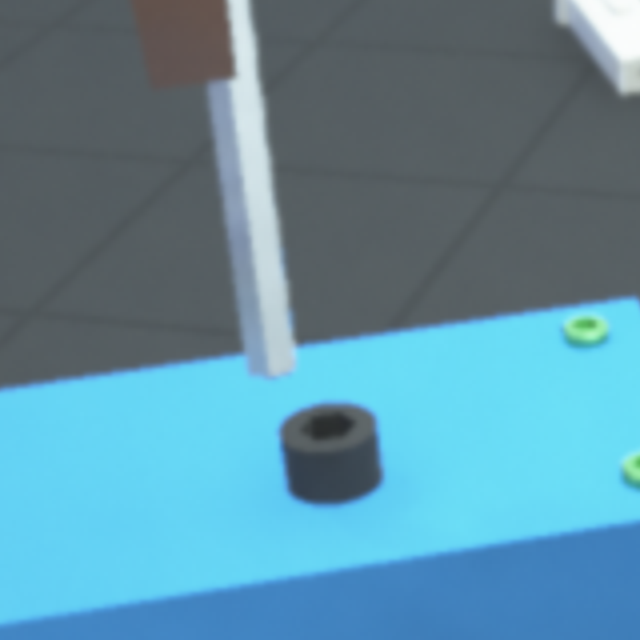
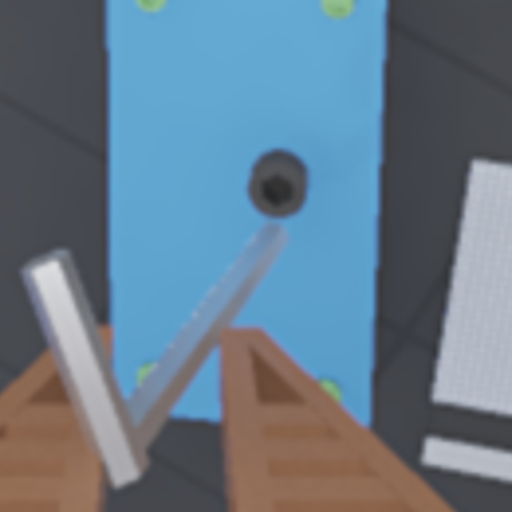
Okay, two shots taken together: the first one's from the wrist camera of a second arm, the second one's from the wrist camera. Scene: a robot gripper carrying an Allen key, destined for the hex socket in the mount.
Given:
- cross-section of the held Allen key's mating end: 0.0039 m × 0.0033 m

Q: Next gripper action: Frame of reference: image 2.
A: Swing the Allen key's tail end 11.3 deg right, pivoting on its leading end. Roll it 22.5 deg clockwise, as seen from its tail end. Move the Allen key 1 mm left and 3 mm towards the camera. Then guide it straight in.
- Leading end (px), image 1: (272, 372)
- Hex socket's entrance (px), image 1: (328, 426)
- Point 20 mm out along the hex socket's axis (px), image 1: (294, 178)
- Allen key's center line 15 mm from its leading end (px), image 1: (245, 169)
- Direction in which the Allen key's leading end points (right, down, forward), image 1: [0.07, 0.94, 0.34]
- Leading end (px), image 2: (274, 235)
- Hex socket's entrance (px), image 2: (277, 190)
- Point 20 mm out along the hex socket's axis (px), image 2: (263, 262)
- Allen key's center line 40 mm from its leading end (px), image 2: (141, 416)
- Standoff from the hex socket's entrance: 5 mm
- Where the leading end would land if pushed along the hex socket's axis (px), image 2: (277, 217)
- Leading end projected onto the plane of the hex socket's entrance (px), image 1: (281, 434)
